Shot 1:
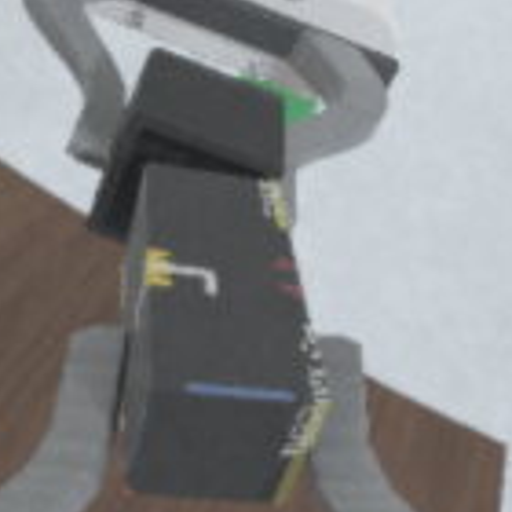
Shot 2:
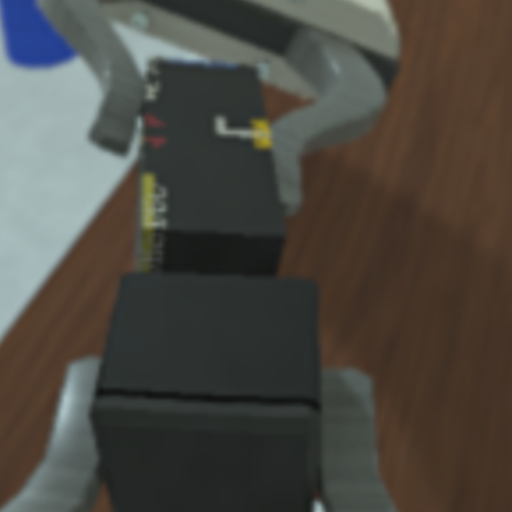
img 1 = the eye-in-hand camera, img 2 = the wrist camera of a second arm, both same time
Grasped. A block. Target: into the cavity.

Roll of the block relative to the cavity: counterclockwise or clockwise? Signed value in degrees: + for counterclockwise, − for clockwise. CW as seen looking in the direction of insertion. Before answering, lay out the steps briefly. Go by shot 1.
Across its tip, its midline runs from (134, 215) to (261, 233)
Matched to the cavity, that would run from (136, 207) to (258, 241)
So it's rolled about 8° counterclockwise
=> 8
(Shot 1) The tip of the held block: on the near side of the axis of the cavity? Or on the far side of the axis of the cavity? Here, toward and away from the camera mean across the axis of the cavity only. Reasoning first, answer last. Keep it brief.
Shot 1: tip at (198, 225), cavity at (182, 200)
Shot 2: tip at (207, 282), cavity at (221, 340)
Let g be the gap along the axis, d the offset away from shot 1's camera, and s the offset to the right in shot 1
s ≈ 3.3 mm
In shot 1 it looks 3.4 mm out along the axis: 0.58 g + 0.81 d - 0.01 s = 3.4
In shot 2 it looks 8.5 mm out along the axis: 0.75 g - 0.66 d + 0.09 s = 8.5
Solving: g = 9.0 mm, d = -2.2 mm
=> Near side
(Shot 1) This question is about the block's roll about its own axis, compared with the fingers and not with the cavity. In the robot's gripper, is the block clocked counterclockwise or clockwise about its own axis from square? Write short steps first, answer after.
Across its tip, its midline runs from (134, 215) to (261, 233)
Square in the fingers, that would run from (133, 228) to (263, 221)
So it's rolled about 14° clockwise
=> Clockwise
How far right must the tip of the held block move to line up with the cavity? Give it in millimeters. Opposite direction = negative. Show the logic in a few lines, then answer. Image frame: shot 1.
Tip at (198, 225), cavity at (182, 200)
Gap along the axis ≈ 9.0 mm
Pushed straight in, it lands at (203, 193)
Its miss has a component of 19.7 px right
Scale that way ≈ 6.05 px/mm
Offset = 19.7 / 6.05 = 3.3 mm
=> -3.3
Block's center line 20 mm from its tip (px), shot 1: (207, 310)
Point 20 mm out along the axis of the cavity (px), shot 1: (169, 277)
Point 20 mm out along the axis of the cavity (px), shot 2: (230, 248)
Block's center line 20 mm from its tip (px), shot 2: (201, 194)
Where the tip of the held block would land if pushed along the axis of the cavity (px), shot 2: (202, 325)
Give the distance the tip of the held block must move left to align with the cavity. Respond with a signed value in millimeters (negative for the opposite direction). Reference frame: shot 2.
-3.0
